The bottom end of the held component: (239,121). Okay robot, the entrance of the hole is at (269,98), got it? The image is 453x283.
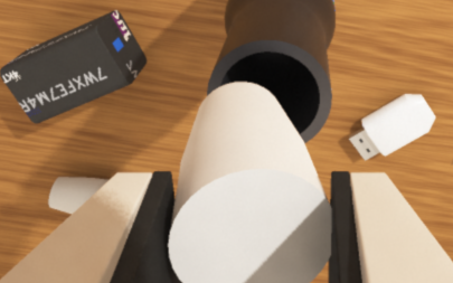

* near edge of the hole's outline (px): (278,52)
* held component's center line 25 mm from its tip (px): (251,218)
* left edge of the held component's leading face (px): (196,117)
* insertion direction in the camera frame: [0.00, -0.34, 0.94]
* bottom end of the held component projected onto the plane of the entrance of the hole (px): (246,93)
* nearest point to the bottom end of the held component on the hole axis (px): (265,127)

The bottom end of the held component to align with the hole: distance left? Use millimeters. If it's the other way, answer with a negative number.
-4.4

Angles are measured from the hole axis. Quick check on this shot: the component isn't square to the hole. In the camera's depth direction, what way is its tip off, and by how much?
Away from the camera, 2.7°

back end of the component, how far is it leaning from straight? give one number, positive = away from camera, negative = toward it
-2.7°

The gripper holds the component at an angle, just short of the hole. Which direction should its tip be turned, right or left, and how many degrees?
Right, 9.6 degrees

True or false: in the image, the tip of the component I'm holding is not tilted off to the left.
False
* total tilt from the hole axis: 10.0 degrees
